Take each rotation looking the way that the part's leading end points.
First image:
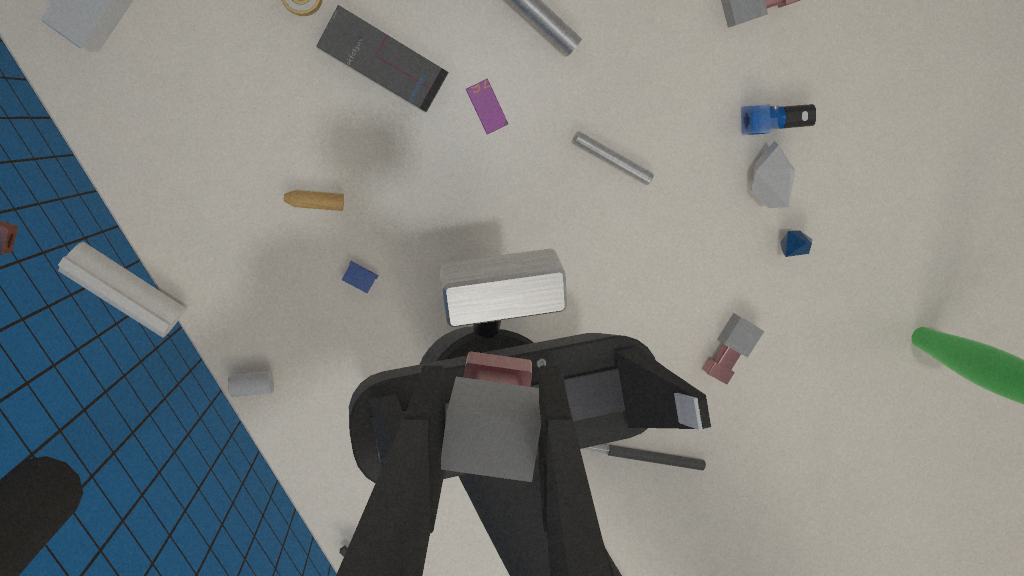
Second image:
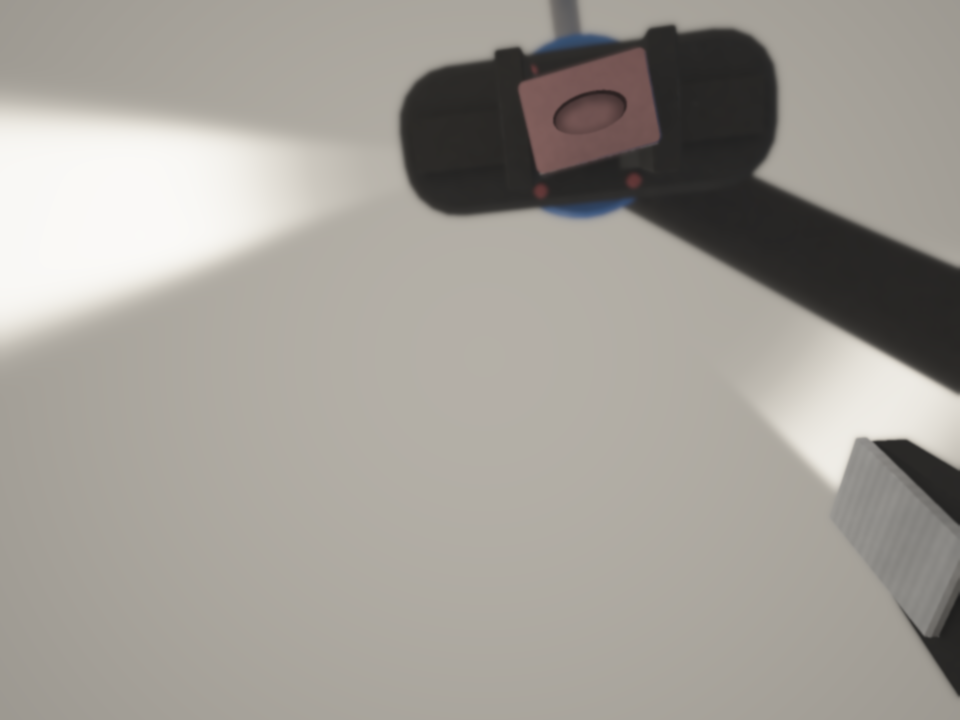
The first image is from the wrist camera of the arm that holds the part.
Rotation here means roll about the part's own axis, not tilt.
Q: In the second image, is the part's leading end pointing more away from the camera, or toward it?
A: toward
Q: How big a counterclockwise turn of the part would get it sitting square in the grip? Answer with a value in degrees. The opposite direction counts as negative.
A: 8
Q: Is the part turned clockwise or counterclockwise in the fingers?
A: clockwise
